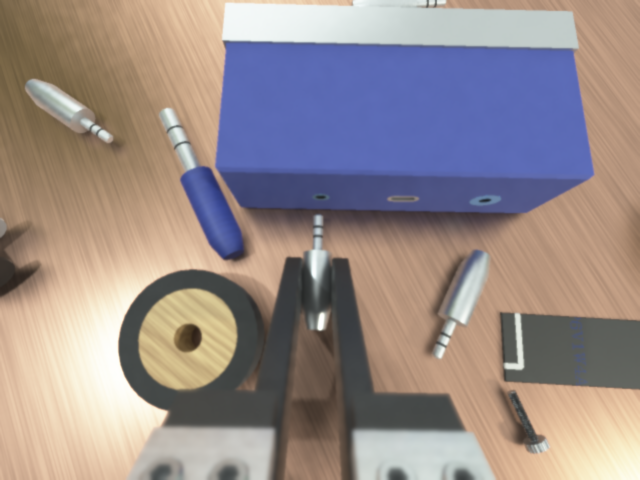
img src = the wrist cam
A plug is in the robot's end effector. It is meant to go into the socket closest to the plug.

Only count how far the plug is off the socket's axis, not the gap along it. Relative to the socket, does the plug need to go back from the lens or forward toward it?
Forward toward the lens, 8.6 mm.
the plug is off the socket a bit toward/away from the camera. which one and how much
away, 8.6 mm
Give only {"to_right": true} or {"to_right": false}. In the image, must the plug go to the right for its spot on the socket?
{"to_right": true}
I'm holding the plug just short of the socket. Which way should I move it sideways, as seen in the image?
Right.
